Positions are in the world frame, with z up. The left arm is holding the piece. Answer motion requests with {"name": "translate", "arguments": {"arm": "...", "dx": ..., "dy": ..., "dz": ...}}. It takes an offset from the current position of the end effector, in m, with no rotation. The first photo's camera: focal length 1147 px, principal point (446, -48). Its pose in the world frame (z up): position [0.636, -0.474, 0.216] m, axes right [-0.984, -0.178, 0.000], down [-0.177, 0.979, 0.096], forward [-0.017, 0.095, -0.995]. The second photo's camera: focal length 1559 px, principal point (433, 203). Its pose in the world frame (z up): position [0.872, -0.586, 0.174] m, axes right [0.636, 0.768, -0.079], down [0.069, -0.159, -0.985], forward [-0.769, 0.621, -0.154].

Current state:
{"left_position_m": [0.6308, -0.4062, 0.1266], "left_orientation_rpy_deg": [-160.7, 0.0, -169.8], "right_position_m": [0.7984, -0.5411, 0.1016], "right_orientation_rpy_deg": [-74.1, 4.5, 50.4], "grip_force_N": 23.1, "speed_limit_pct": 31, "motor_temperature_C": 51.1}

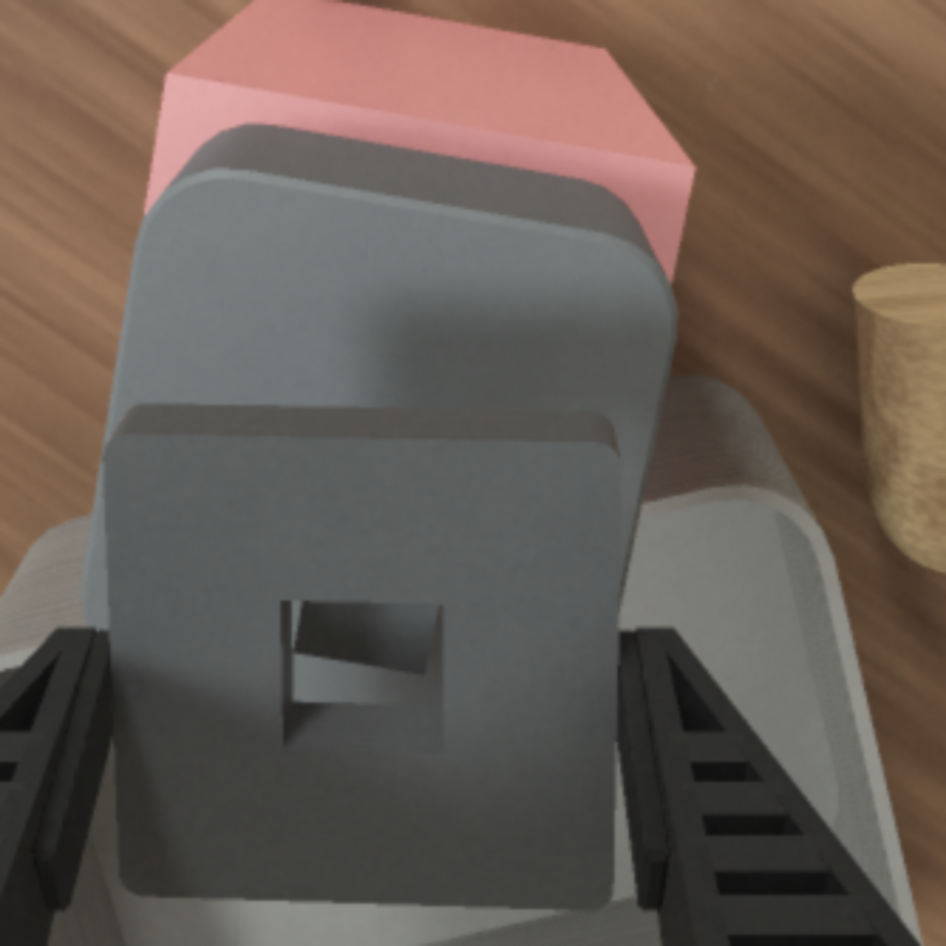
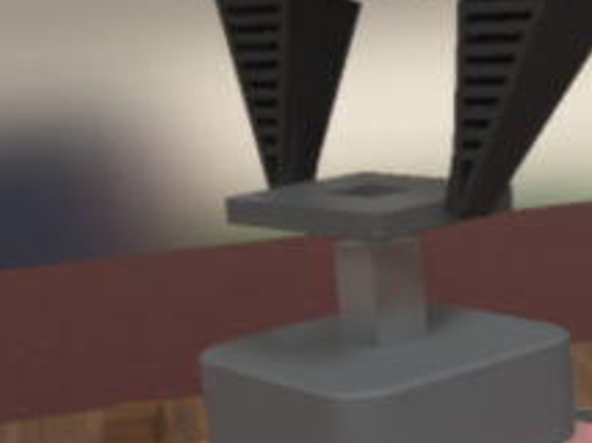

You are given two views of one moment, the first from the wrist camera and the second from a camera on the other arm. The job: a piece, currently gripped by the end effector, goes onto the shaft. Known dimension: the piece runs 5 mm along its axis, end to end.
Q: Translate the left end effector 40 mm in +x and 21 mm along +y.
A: {"name": "translate", "arguments": {"arm": "left", "dx": 0.0400, "dy": 0.0210, "dz": 0.0000}}
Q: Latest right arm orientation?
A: [-74.1, 4.5, 50.4]
